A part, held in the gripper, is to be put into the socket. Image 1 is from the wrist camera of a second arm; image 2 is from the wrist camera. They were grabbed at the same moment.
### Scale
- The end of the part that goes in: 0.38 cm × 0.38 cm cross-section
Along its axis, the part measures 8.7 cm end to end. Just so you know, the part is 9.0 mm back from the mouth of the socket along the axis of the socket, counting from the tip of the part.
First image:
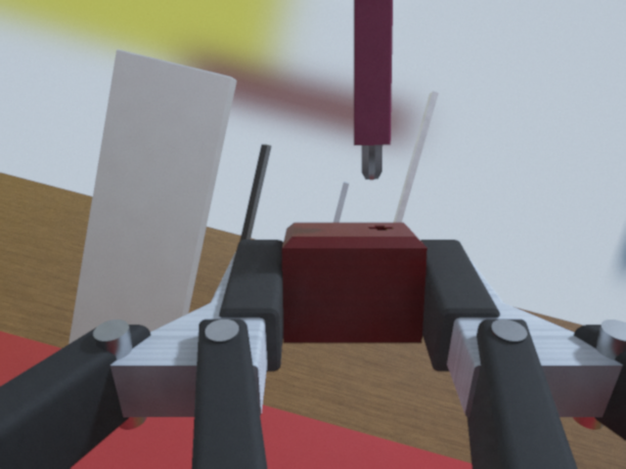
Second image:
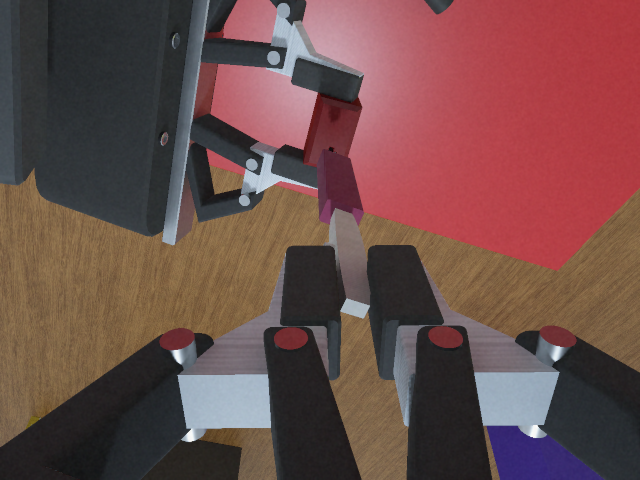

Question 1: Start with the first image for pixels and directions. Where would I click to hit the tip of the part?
(371, 179)
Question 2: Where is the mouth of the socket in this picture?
(380, 227)
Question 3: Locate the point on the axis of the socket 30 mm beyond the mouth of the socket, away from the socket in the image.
(386, 57)
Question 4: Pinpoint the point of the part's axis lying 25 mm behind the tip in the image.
(372, 32)
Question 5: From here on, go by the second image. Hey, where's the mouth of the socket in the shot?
(330, 153)
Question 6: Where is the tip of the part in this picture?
(332, 156)
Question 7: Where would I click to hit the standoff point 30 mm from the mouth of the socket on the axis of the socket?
(333, 185)
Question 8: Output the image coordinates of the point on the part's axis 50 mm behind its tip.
(342, 219)
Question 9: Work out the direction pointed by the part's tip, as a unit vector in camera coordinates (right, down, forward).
[-0.02, -0.44, 0.90]
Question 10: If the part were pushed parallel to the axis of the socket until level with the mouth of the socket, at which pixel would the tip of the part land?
(331, 148)
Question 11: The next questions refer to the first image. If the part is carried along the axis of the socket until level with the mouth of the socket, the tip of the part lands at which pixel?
(370, 227)
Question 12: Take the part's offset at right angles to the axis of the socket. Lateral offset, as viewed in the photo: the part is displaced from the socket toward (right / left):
Left
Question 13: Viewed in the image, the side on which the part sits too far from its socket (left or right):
Left
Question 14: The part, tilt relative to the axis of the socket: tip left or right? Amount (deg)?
right, 1°
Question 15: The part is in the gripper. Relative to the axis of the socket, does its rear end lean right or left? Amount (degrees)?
left, 1°
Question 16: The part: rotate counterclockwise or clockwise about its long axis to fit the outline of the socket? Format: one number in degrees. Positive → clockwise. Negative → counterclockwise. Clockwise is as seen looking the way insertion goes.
-6
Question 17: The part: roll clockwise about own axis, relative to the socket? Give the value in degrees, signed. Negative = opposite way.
6
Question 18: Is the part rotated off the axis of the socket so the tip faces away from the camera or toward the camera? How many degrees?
0°
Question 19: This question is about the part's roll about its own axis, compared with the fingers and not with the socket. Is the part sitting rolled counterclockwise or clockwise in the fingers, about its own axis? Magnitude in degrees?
clockwise, 21°
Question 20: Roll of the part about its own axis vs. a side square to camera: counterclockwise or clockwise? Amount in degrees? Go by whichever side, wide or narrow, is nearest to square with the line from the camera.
counterclockwise, 1°
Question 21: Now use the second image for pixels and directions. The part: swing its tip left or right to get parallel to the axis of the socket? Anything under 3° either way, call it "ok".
ok
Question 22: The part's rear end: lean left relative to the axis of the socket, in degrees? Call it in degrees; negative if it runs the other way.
0
